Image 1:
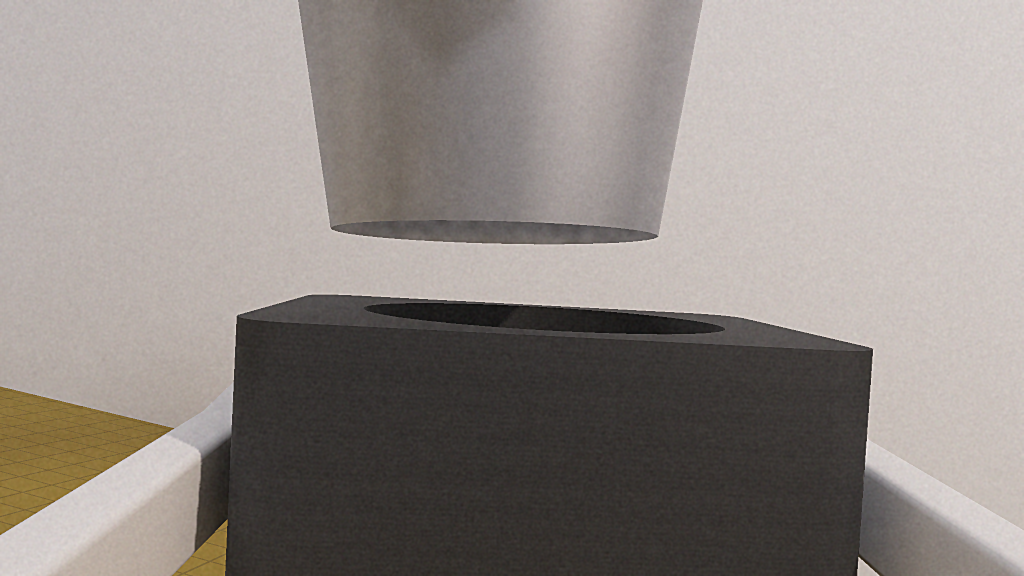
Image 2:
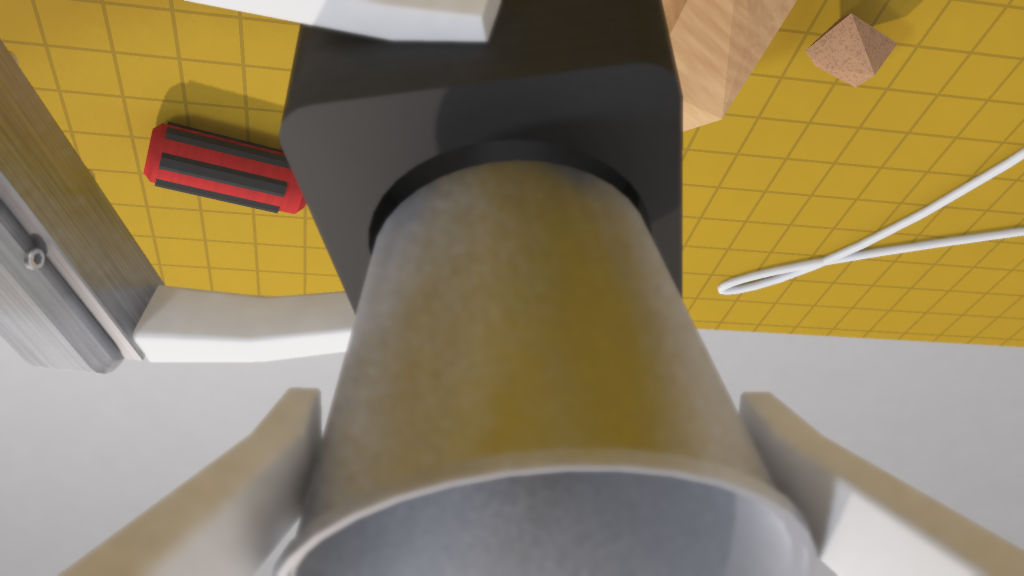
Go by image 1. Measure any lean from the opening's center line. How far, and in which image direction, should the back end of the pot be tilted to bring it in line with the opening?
2° to the right
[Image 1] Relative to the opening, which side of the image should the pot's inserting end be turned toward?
Left
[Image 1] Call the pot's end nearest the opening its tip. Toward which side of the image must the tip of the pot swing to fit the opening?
Left
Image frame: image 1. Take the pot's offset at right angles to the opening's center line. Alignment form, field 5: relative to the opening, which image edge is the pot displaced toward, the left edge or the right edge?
Left edge
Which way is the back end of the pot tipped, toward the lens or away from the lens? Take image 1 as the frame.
Away from the lens
